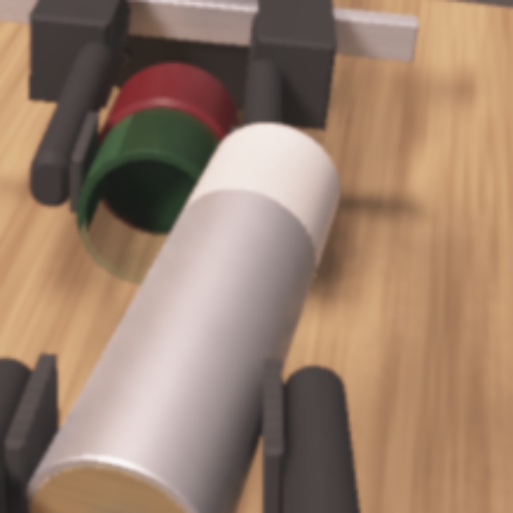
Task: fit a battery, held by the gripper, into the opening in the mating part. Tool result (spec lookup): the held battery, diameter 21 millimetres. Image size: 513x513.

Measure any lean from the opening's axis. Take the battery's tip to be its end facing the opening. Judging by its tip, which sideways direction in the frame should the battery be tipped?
Left

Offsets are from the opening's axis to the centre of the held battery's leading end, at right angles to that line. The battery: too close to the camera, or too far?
Too close

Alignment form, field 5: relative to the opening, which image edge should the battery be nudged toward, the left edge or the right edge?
Left edge

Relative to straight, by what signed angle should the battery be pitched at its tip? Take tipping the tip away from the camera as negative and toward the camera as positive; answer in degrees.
-12°

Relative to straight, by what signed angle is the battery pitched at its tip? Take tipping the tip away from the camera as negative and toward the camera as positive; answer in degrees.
+12°
